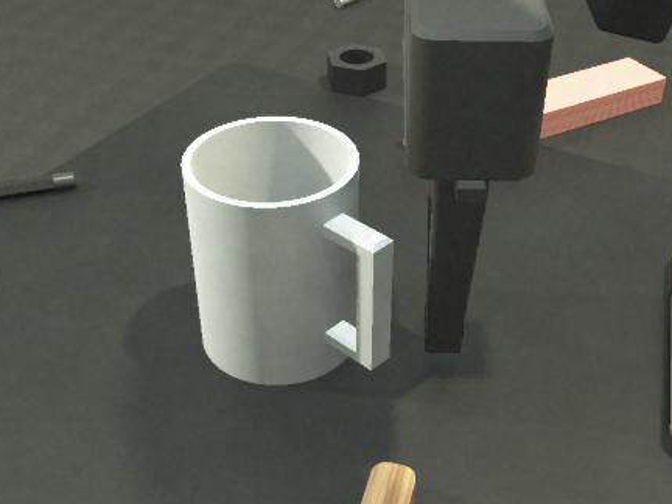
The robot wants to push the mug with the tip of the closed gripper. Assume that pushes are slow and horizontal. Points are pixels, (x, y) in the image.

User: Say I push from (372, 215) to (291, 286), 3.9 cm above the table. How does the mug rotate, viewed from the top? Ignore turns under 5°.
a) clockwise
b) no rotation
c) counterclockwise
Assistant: a
